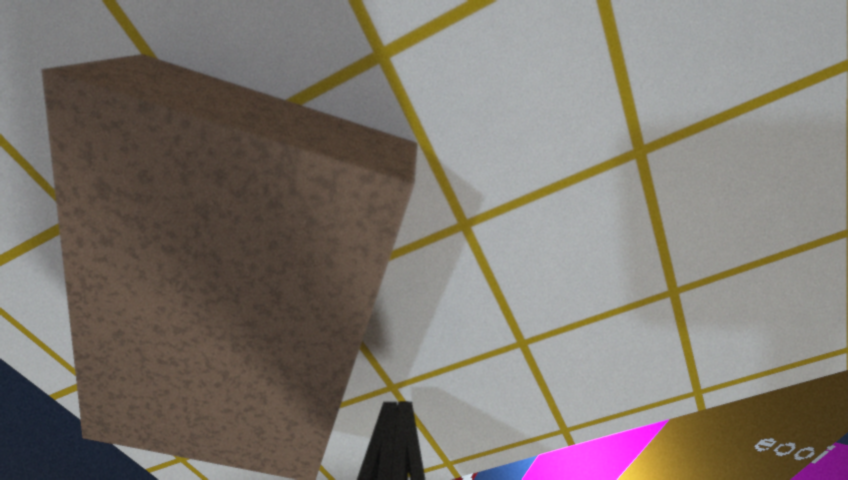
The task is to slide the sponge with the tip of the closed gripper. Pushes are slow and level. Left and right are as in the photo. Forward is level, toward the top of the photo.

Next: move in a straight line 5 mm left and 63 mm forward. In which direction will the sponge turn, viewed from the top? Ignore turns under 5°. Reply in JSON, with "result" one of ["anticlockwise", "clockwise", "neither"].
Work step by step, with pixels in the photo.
The push goes from (398, 416) to (367, 215).
In the photo, it goes mostly up.
The center of mass is at (240, 298).
The push's line passes right of the center of mass.
Pushing up, right of the center of mass, turns it counterclockwise.
Answer: {"result": "anticlockwise"}
